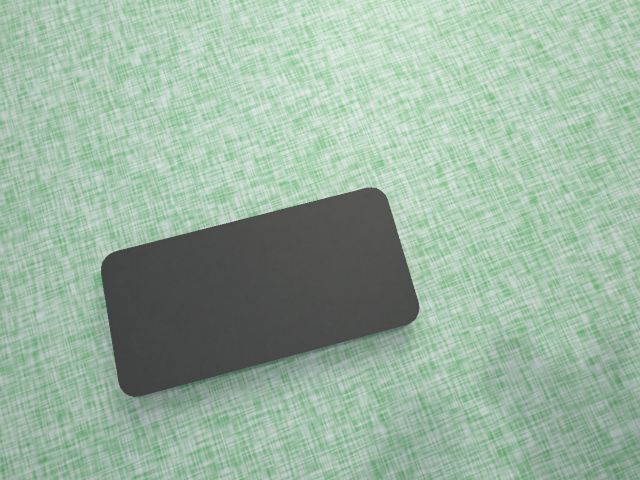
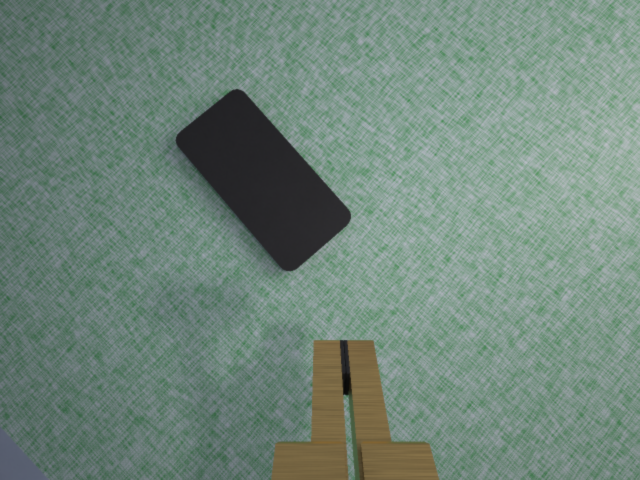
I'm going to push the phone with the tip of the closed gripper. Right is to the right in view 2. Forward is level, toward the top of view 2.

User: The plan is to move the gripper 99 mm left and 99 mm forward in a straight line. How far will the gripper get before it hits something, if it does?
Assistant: All the way
